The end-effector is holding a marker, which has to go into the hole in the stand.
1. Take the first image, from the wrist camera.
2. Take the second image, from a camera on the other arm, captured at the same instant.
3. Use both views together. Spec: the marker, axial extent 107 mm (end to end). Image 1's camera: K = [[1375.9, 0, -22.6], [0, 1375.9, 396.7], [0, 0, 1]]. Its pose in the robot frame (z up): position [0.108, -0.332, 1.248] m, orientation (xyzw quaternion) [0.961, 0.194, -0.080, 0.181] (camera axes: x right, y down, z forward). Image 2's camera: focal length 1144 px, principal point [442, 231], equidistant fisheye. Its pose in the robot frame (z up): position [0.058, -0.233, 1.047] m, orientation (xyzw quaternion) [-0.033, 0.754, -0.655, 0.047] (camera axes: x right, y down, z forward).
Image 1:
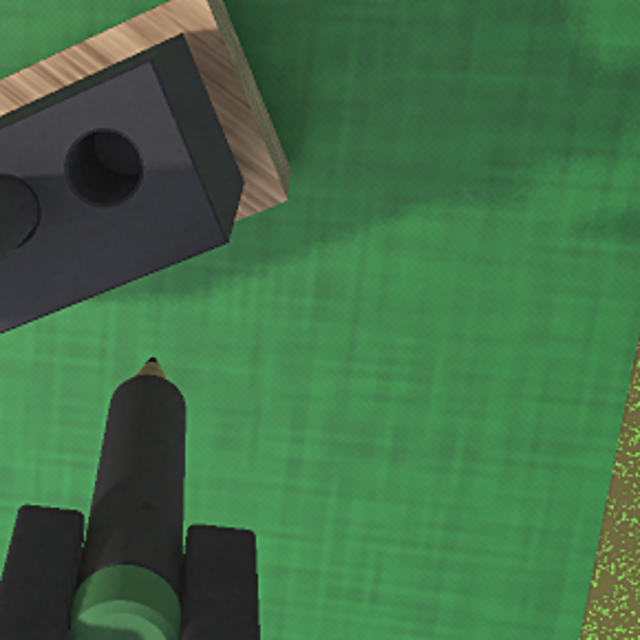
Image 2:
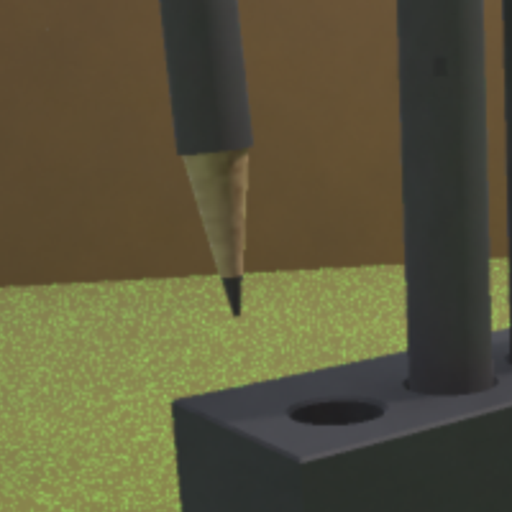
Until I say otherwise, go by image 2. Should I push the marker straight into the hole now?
No. Swing the marker's tail end 4° to the right, pivoting on its leading end. Move the marker 14.2 mm to the right and 31.9 mm toward the viewer. Then guide it straight in.
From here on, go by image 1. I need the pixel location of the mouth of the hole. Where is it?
[103, 168]
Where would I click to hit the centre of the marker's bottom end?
[152, 360]
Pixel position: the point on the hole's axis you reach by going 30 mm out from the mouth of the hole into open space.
[77, 198]
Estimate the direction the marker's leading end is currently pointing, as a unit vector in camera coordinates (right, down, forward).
[0.15, -0.33, 0.93]
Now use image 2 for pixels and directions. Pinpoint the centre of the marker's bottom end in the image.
[237, 316]
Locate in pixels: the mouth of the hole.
[336, 410]
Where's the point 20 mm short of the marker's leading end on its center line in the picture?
[221, 196]
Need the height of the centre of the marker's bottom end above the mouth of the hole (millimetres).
7.5 mm
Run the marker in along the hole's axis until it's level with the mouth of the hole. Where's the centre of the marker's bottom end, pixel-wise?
[239, 360]
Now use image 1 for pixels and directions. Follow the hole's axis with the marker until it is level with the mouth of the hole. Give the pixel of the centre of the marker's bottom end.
[157, 348]
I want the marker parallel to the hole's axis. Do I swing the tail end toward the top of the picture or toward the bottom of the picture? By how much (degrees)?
0°
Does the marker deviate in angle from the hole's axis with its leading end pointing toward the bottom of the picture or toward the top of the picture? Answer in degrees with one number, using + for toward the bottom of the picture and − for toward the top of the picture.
0
